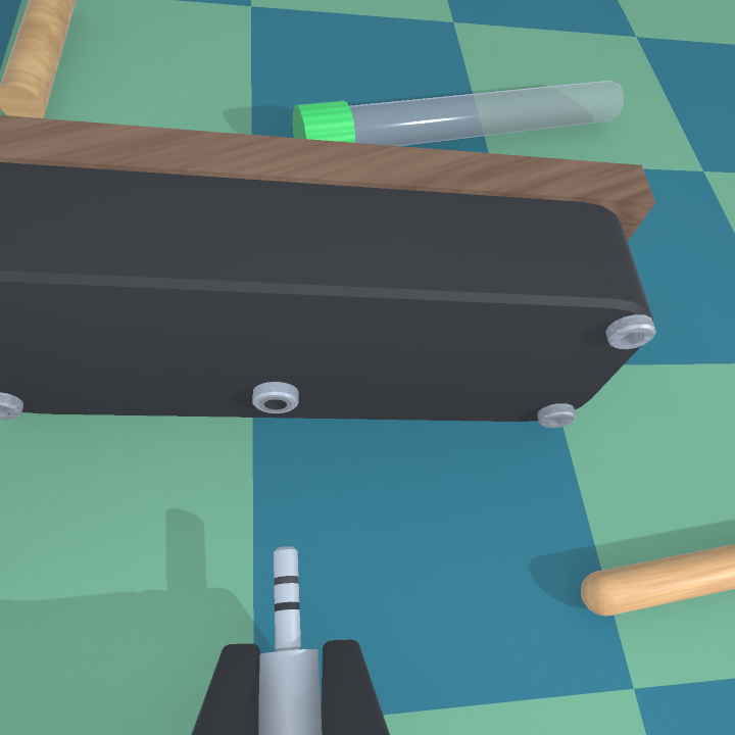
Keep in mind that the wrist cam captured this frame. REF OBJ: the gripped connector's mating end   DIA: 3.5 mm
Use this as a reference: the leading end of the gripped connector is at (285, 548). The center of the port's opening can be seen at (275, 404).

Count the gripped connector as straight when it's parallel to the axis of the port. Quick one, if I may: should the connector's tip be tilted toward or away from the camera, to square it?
Away
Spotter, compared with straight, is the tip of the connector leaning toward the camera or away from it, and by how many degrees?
Toward the camera, 3.2°
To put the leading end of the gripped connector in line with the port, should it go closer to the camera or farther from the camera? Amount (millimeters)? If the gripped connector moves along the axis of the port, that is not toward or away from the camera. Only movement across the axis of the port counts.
0.2 mm closer
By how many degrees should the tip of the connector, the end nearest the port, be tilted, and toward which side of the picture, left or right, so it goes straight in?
2.6° to the right
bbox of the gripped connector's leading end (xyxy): [277, 546, 293, 549]
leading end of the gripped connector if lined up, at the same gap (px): (271, 548)
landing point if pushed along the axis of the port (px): (288, 405)
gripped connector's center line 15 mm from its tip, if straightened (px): (283, 660)
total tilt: 4.1°
